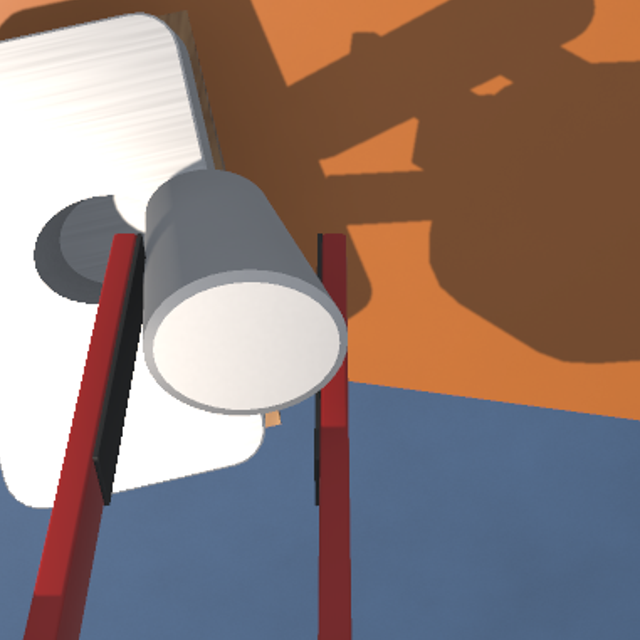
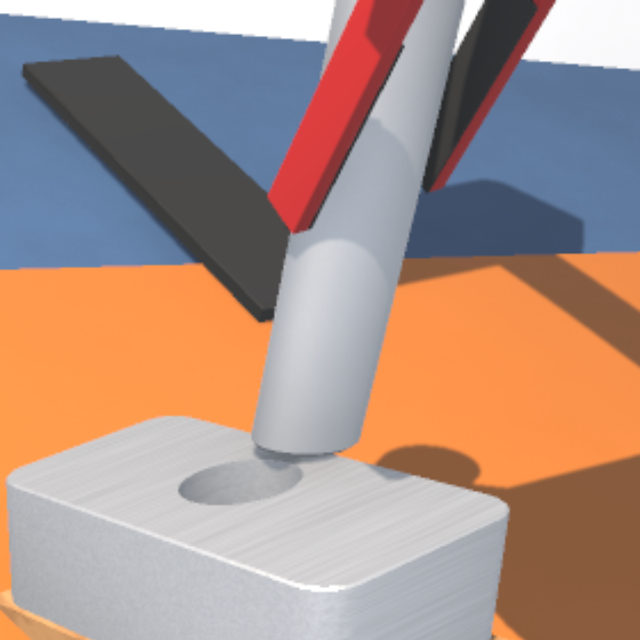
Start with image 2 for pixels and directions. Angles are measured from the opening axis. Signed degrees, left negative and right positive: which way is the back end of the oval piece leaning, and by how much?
+8.1°
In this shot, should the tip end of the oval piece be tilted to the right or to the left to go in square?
It should be tilted to the right.
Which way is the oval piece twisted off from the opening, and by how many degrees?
Clockwise, 12.4°
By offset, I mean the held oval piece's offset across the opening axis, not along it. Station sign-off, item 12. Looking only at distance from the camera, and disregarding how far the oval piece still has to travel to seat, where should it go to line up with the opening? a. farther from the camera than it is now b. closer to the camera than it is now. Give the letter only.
b
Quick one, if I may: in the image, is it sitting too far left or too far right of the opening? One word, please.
right
